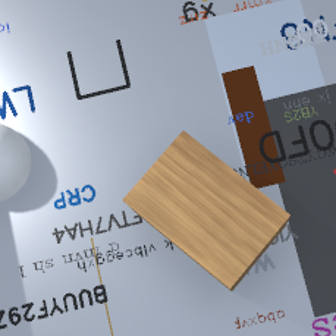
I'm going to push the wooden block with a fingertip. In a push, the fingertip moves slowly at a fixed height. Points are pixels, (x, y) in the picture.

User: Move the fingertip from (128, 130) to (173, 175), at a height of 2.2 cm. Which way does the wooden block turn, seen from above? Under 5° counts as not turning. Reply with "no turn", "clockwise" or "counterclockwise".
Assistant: no turn
